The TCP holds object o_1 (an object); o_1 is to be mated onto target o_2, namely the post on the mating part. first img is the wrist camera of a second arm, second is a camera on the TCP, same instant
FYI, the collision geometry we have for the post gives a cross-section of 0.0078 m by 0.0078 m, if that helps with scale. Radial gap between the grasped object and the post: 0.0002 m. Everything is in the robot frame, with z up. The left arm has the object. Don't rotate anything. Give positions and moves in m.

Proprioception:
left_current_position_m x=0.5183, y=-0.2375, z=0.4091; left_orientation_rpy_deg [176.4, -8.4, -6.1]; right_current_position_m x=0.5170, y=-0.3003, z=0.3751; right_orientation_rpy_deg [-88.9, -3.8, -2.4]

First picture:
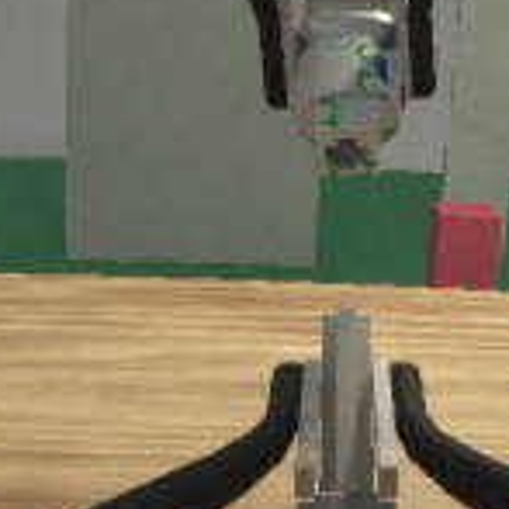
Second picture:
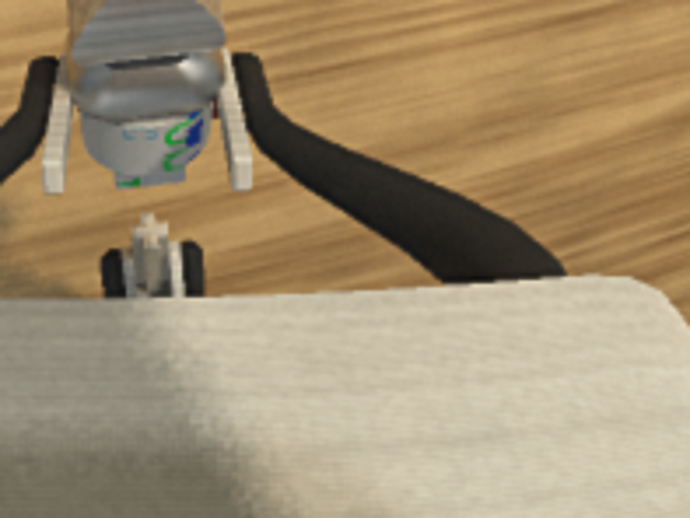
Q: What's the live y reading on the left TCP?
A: -0.2375 m

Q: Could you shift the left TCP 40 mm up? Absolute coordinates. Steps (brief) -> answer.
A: Now at x=0.5183, y=-0.2375, z=0.4091
Move by x=0.0000, y=0.0000, z=0.0400
x: 0.5183 + 0.0000 = 0.5183
y: -0.2375 + 0.0000 = -0.2375
z: 0.4091 + 0.0400 = 0.4491
So: x=0.5183, y=-0.2375, z=0.4491
